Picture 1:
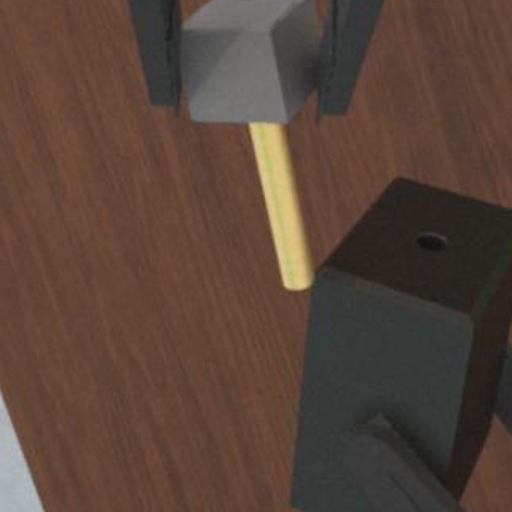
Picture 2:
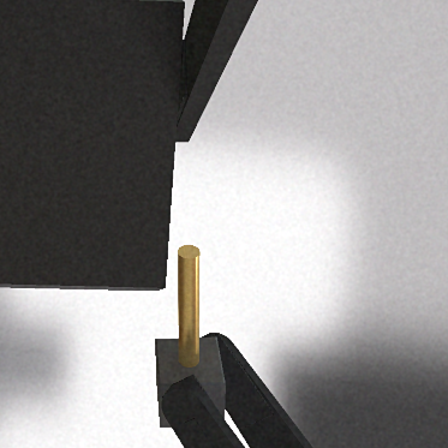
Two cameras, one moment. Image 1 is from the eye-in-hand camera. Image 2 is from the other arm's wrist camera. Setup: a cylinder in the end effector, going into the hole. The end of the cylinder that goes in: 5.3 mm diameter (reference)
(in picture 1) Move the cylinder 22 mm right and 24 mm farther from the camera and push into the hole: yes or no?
No. Swing the cylinder's back end 15° right, pivoting on its tip. Then make that move, and guide it straight in.
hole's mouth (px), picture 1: (431, 241)
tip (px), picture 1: (299, 280)
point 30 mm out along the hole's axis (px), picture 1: (454, 97)
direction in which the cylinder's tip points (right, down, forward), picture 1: [0.19, 0.91, 0.37]
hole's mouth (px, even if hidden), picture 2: (63, 261)
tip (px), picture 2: (188, 251)
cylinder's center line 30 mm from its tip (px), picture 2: (188, 347)
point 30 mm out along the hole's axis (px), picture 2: (59, 386)
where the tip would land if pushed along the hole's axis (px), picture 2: (189, 239)
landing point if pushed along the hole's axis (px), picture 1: (297, 295)
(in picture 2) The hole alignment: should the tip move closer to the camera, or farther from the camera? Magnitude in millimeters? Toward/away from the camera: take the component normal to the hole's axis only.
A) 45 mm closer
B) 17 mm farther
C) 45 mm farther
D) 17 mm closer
D
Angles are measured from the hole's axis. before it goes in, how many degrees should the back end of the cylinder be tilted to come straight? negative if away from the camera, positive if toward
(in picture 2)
+14°
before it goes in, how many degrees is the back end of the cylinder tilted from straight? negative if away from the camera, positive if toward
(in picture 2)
-14°
